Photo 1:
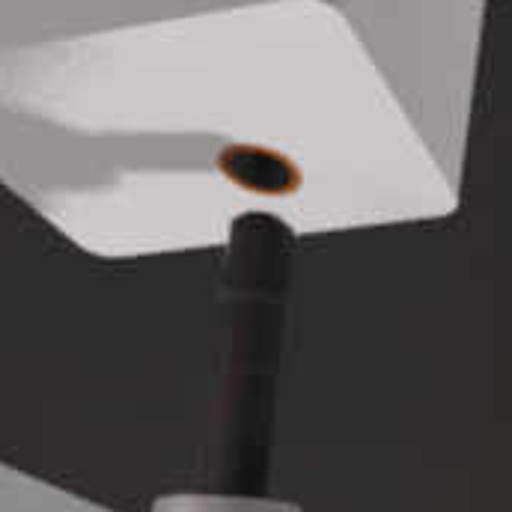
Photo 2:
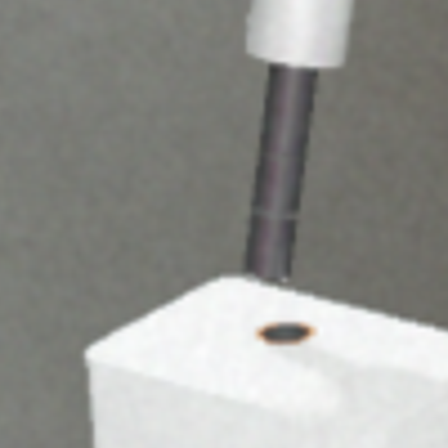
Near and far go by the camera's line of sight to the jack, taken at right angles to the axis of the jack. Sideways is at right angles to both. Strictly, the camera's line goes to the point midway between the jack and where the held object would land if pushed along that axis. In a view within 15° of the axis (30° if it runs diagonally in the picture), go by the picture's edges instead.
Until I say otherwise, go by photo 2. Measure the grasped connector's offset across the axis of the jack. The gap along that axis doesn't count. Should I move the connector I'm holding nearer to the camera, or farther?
I should move it nearer.

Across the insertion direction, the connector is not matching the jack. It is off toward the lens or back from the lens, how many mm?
Back from the lens, 0.9 mm.

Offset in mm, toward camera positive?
-0.9 mm

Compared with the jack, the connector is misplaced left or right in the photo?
Left

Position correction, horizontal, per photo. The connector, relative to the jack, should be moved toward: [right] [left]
Right

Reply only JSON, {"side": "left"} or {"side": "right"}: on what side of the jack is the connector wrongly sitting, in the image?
{"side": "left"}

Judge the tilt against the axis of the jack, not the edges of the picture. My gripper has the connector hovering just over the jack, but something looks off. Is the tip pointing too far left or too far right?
Too far left.

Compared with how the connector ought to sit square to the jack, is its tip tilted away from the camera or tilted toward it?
Toward it
